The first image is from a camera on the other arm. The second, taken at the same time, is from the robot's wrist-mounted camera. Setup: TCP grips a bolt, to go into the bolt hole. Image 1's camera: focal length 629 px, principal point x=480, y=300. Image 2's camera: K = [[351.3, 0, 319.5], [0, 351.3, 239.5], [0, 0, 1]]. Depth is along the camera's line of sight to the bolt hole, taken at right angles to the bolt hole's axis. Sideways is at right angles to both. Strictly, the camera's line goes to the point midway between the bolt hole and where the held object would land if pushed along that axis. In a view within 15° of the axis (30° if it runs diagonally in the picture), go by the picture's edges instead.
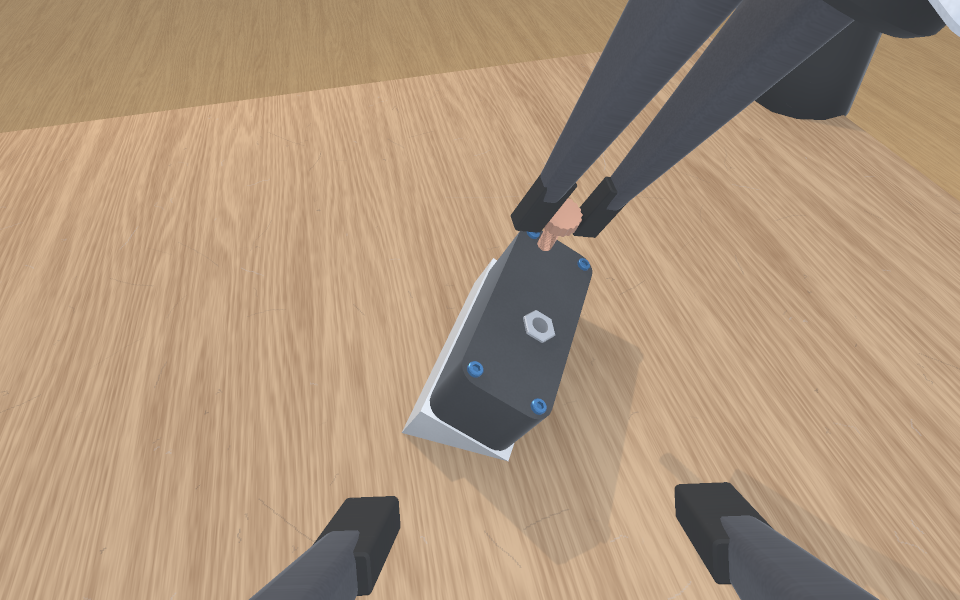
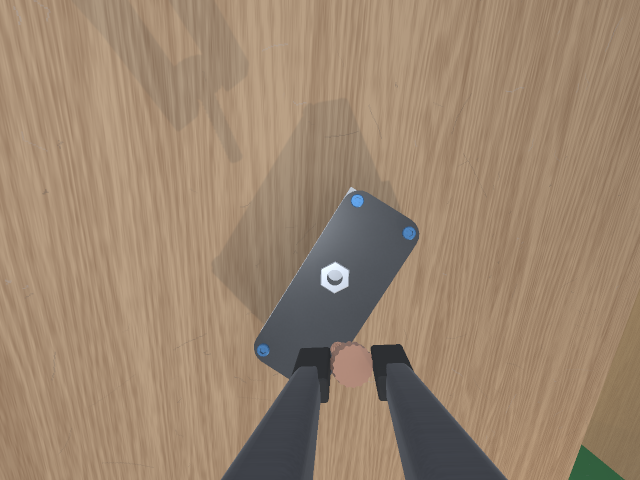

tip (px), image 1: x=544, y=245
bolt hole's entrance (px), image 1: x=540, y=325
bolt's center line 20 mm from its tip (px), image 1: x=561, y=216
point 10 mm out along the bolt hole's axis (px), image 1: x=553, y=311
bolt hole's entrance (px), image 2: x=334, y=277
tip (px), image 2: x=337, y=348
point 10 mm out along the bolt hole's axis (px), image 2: x=334, y=281
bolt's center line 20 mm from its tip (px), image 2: x=351, y=364
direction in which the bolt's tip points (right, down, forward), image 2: [-0.19, 0.05, 0.98]
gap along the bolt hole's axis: 18.1 mm
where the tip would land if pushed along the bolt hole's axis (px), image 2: x=338, y=333
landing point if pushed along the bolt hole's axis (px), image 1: x=522, y=271
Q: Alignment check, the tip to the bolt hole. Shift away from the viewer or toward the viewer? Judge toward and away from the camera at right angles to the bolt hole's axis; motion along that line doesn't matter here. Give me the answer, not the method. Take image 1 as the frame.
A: toward
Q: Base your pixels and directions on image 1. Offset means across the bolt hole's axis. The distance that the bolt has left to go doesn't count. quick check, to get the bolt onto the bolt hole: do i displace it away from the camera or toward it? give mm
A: toward the camera, 16.2 mm
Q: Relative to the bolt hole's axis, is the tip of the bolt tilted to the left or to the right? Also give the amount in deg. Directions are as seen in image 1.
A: right, 5°
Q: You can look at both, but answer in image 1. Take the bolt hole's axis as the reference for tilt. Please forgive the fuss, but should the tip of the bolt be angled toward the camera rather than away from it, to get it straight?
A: Yes
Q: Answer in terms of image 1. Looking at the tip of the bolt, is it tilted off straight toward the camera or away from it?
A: Away
